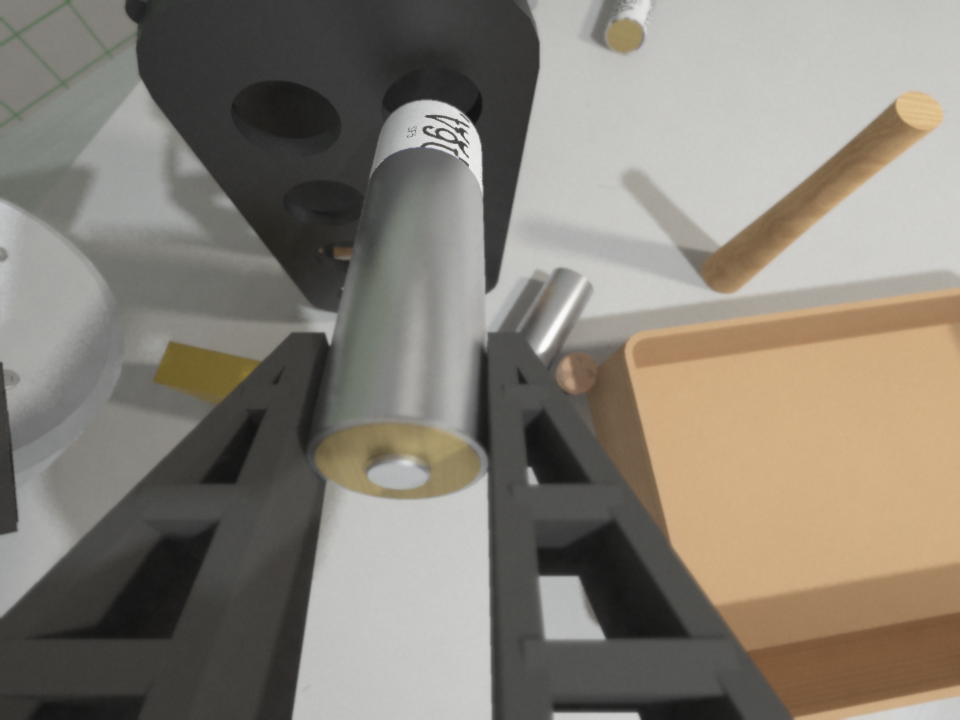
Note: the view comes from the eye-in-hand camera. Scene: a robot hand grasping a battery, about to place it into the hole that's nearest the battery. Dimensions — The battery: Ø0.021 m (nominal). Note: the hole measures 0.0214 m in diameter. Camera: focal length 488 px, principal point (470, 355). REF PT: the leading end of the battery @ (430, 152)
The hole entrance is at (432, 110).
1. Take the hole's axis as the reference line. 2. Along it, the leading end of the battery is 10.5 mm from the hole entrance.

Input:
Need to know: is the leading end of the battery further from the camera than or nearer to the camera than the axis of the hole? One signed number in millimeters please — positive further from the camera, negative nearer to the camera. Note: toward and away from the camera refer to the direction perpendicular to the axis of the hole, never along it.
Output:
-0.2
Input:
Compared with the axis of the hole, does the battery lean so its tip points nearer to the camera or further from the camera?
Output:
further
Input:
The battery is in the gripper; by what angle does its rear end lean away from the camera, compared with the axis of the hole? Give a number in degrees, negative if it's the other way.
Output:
-23.4
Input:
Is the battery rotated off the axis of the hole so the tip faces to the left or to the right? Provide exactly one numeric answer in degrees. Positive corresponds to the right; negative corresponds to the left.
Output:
6.4
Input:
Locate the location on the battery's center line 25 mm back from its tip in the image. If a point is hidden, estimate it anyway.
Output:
(422, 227)
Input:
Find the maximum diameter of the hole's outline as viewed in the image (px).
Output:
101 px
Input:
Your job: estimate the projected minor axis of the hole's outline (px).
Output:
77 px
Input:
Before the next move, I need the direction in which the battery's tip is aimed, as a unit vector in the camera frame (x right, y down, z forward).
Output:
[0.00, -0.78, 0.63]
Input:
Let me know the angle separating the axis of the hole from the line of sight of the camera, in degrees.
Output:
47.4°
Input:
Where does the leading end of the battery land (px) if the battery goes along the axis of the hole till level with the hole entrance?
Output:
(425, 110)
